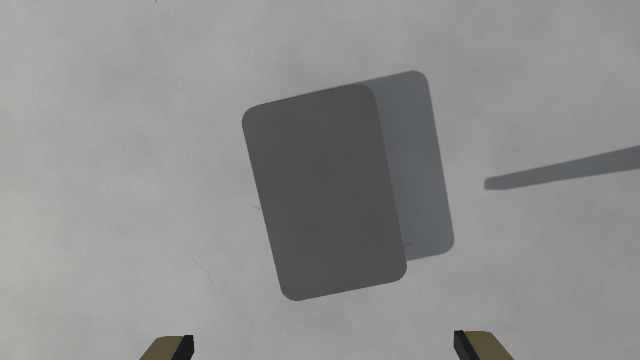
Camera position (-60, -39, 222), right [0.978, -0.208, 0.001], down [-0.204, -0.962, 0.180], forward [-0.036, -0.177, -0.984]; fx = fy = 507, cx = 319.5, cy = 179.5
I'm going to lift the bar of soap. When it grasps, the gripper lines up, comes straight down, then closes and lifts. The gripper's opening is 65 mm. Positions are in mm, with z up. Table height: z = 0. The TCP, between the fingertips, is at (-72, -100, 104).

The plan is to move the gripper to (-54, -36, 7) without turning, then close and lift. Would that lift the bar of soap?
No

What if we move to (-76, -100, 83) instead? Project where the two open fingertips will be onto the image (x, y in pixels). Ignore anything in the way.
(196, 309) and (418, 305)

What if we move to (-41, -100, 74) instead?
(315, 274) and (526, 271)

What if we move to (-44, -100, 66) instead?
(306, 266) and (507, 263)

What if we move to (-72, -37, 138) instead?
(47, 98) and (445, 91)

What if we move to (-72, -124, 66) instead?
(239, 349) and (433, 346)
